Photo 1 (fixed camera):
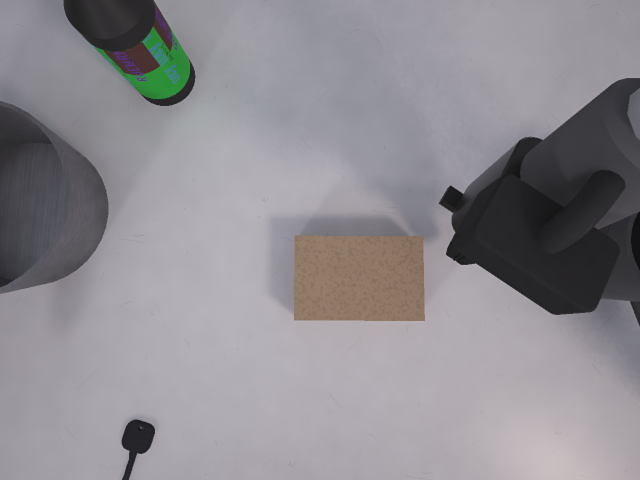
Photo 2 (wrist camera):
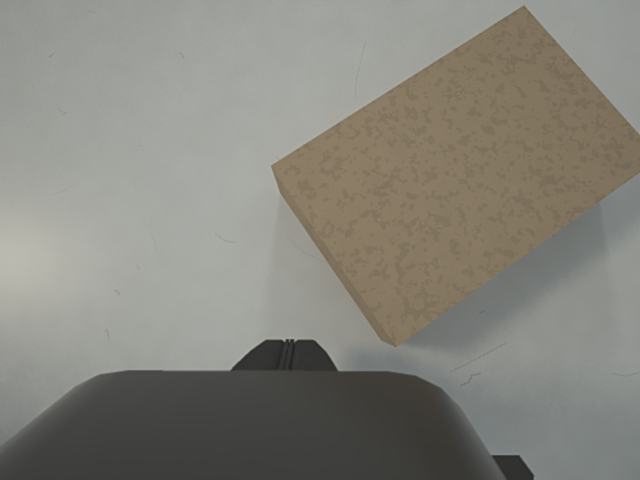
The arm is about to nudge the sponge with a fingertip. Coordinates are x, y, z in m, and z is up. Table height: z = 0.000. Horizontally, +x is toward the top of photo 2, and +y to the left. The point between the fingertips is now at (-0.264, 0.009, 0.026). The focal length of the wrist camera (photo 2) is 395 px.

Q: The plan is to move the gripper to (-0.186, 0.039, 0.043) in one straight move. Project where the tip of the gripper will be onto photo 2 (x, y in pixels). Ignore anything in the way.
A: (195, 110)

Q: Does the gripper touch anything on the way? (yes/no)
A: no
